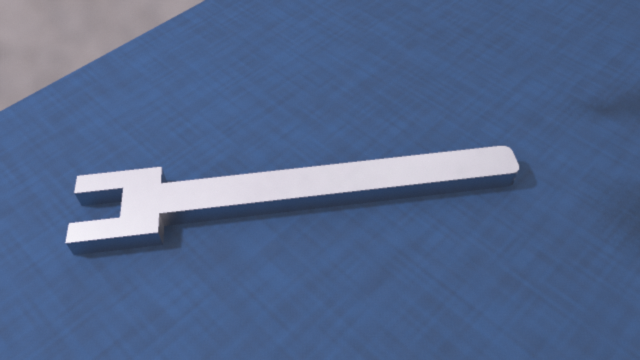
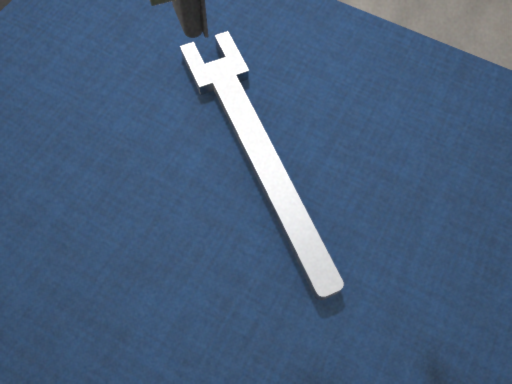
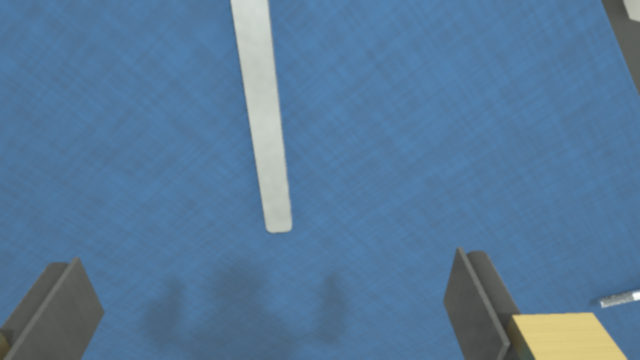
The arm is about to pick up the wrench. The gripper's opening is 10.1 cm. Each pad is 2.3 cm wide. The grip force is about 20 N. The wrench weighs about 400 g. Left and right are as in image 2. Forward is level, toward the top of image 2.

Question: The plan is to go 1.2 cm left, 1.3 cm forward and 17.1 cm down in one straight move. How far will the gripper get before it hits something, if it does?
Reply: About 15.4 cm
